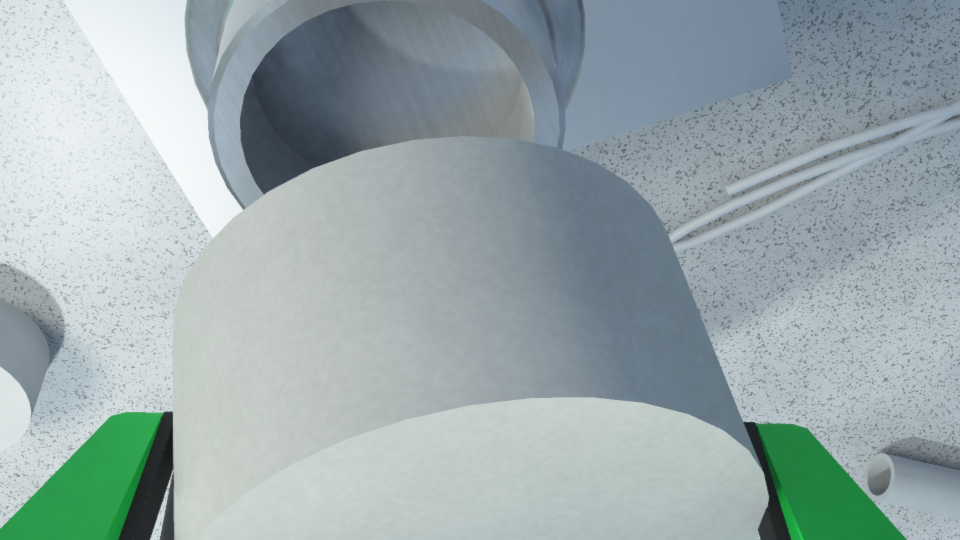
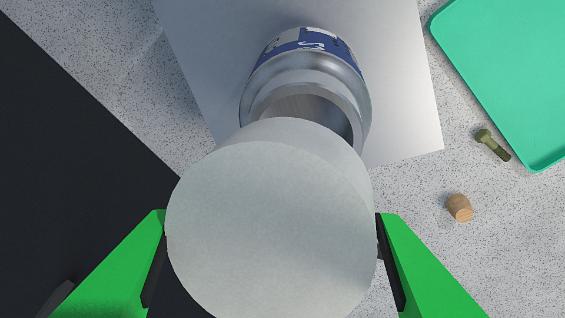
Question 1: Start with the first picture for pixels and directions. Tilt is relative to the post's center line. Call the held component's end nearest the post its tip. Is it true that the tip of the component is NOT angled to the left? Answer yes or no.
no
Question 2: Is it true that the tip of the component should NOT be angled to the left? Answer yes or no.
yes
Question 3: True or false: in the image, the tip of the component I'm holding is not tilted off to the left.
False
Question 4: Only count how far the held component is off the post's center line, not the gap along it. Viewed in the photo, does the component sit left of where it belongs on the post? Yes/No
No
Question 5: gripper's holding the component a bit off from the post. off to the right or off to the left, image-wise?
to the right
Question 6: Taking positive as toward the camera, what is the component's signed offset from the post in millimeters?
+2.0 mm
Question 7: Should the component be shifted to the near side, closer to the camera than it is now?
No
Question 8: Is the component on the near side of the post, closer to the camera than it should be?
Yes
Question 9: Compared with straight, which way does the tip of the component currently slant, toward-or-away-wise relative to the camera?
Toward the camera
